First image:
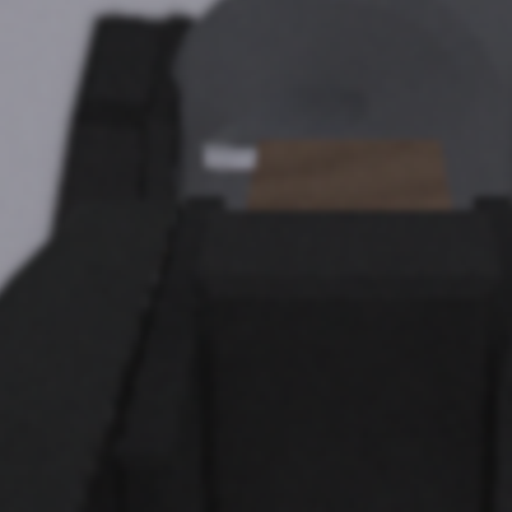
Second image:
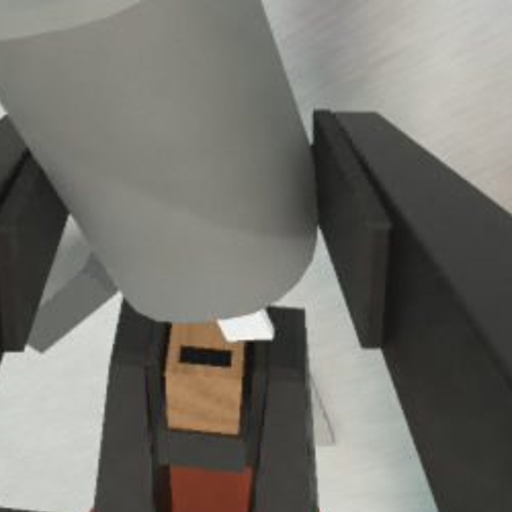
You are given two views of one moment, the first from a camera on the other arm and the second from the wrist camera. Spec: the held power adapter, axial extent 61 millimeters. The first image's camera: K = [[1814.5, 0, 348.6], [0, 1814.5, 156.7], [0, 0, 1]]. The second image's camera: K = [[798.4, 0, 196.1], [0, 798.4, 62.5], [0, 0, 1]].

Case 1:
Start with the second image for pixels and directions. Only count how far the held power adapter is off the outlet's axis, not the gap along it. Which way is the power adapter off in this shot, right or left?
It's off to the right.
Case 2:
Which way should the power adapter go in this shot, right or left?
It should go left.
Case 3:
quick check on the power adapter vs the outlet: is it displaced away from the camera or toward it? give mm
toward the camera, 1.1 mm
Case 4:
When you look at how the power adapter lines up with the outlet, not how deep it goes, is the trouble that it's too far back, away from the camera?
No
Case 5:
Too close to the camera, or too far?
Too close.
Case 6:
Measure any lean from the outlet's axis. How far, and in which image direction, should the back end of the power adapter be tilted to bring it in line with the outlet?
19° to the right
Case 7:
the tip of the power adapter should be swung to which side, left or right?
left
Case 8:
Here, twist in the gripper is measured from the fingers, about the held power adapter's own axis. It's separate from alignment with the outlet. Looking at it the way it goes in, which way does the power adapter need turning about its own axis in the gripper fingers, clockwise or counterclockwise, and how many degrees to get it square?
9° counterclockwise
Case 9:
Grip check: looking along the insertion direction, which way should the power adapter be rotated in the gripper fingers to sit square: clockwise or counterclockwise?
Counterclockwise
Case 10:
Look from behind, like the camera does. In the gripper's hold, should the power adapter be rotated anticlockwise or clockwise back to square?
It should be rotated anticlockwise by 9 degrees.
